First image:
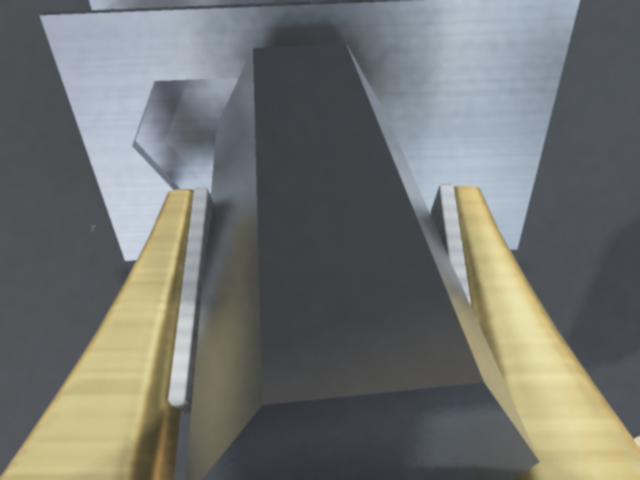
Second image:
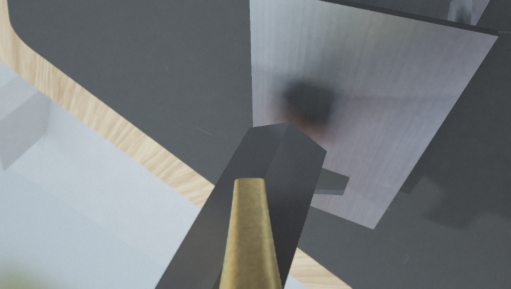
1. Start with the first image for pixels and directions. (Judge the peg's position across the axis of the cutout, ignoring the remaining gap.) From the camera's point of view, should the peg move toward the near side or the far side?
Toward the far side.
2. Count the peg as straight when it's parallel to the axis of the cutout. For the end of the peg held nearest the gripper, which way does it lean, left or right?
right
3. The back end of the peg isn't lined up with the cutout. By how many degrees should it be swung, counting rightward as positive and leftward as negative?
-7°
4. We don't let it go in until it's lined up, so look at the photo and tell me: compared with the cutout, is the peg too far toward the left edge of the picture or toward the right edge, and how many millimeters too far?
Toward the right edge, 15.9 mm
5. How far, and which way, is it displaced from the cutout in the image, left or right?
15.9 mm right
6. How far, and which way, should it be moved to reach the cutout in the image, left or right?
15.9 mm left
